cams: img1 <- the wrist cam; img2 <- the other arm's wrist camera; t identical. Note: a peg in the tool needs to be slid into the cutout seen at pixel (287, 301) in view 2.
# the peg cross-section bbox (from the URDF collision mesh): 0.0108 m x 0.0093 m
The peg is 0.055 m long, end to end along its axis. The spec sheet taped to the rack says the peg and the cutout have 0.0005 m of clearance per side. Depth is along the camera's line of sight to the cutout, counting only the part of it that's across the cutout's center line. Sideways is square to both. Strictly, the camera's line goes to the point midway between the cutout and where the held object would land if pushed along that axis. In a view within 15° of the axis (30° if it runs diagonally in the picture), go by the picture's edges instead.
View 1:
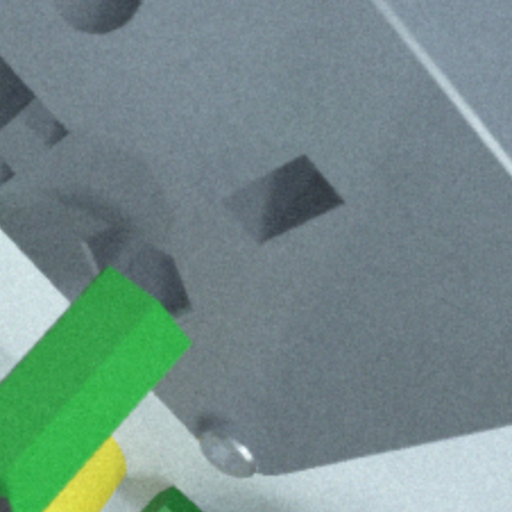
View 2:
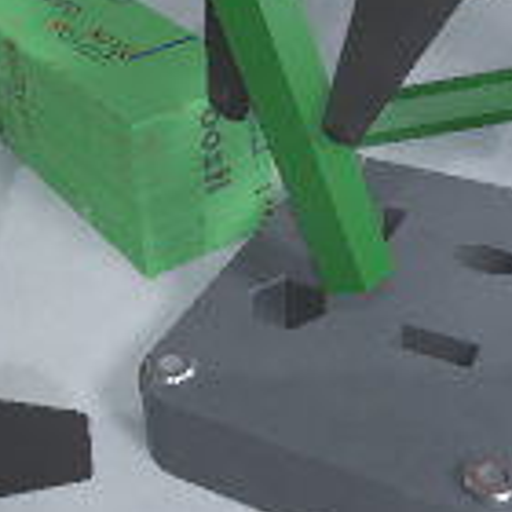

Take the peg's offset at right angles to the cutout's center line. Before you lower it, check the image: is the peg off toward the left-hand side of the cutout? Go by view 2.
No
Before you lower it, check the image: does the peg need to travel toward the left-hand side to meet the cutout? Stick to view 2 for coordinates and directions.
Yes
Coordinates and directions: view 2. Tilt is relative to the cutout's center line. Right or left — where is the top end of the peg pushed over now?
It is pushed over to the left.
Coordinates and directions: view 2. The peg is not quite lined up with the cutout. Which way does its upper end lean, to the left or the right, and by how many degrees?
To the left, 19°
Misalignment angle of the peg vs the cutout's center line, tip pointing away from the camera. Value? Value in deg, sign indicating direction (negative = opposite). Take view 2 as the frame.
-6
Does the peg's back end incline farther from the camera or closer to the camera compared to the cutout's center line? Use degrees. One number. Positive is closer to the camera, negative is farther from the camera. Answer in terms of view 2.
-6
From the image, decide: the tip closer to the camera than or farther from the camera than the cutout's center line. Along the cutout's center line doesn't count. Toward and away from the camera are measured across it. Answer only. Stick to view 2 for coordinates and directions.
closer
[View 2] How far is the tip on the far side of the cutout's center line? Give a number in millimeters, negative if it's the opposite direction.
-4
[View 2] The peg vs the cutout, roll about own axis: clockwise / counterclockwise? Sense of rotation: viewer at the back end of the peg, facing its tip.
counterclockwise
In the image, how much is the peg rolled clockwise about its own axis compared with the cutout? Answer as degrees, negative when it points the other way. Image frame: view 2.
-8
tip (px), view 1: (144, 307)
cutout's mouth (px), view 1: (136, 276)
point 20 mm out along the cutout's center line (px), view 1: (10, 424)
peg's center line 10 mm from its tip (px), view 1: (65, 396)
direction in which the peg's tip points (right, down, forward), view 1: [0.66, -0.74, 0.14]
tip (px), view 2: (356, 273)
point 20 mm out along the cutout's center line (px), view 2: (286, 184)
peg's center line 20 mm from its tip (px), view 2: (308, 145)
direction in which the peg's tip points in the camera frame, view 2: [0.40, 0.78, 0.48]
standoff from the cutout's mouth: 8 mm
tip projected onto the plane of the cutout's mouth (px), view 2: (354, 321)
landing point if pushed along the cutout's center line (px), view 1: (196, 244)
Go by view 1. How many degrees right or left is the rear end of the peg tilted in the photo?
2° left.
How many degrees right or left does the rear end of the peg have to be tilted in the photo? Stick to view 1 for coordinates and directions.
2° right.
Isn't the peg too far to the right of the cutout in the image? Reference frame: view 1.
Yes
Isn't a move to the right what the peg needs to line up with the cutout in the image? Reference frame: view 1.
No
